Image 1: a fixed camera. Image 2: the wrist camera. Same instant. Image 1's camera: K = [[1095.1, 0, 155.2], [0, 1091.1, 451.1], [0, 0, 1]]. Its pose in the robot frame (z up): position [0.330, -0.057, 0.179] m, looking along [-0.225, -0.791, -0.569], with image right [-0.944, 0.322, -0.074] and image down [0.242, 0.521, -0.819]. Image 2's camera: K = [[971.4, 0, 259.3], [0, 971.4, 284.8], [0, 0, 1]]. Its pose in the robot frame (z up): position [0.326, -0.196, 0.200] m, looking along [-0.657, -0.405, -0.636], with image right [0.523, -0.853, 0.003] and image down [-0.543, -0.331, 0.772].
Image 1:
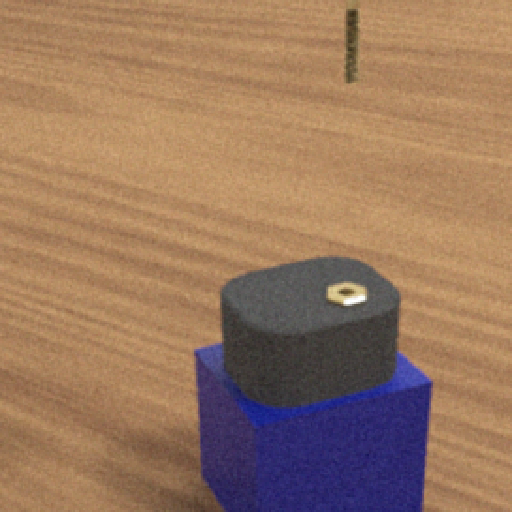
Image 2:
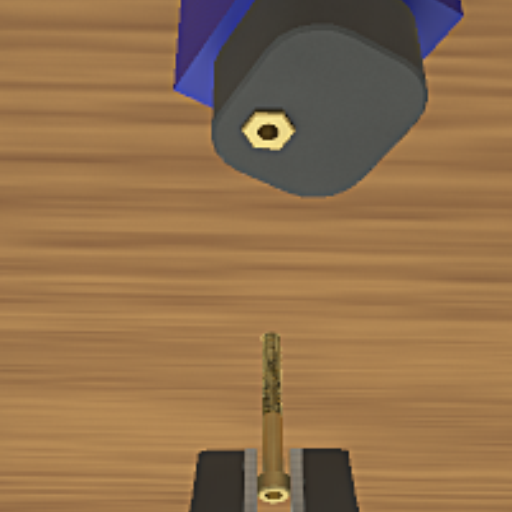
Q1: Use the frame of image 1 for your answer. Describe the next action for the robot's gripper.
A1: It's lined up and straight, so push it straight in.
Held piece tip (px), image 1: (351, 82)
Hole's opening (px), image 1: (346, 291)
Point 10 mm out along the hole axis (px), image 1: (347, 251)
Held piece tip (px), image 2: (271, 337)
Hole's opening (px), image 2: (268, 132)
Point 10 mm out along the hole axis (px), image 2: (268, 169)
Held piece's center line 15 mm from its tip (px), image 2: (272, 419)
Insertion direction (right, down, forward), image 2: [0.00, -0.77, 0.64]
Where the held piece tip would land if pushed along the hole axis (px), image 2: (268, 130)
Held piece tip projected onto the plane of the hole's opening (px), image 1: (345, 292)

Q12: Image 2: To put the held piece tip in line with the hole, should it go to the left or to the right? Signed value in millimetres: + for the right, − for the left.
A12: 0.0
